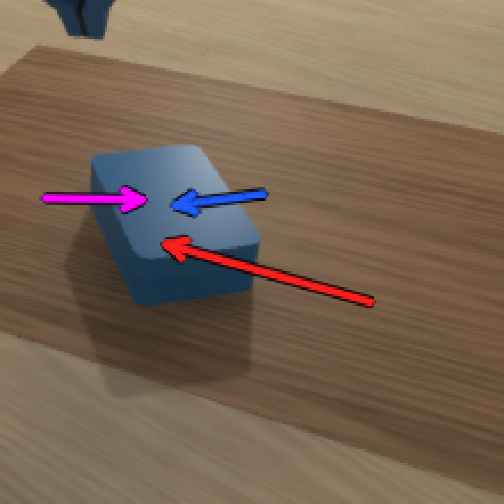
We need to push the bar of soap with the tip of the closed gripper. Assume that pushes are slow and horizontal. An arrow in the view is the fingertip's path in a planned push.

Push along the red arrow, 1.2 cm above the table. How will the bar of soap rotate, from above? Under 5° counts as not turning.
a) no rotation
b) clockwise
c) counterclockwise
b
